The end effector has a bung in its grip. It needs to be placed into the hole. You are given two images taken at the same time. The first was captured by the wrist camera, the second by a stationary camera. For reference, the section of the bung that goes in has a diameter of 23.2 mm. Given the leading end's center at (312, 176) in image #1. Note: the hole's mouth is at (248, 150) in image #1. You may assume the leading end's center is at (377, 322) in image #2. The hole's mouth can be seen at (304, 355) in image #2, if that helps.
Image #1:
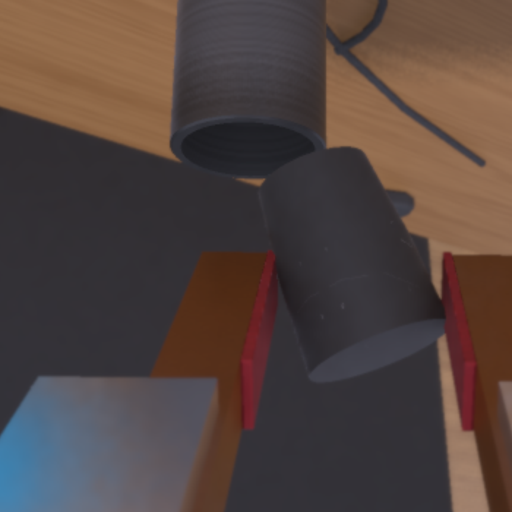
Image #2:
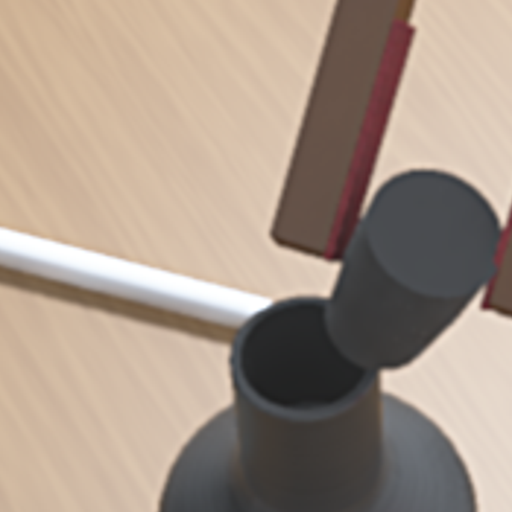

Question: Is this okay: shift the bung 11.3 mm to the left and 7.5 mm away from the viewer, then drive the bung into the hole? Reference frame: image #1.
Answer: No. Swing the bung's back end 20 degrees to the left and 2 degrees away from the viewer, pivoting on its leading end. Then make that move, and guide it straight in.
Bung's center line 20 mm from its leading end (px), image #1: (353, 280)
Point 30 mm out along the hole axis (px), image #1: (244, 312)
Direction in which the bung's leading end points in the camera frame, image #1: [-0.35, -0.87, 0.34]
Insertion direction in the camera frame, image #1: [-0.01, -0.94, 0.35]
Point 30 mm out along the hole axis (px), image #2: (297, 254)
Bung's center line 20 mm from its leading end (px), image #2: (412, 268)
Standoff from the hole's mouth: 7.9 mm
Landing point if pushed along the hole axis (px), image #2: (378, 348)
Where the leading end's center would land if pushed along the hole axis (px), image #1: (312, 134)
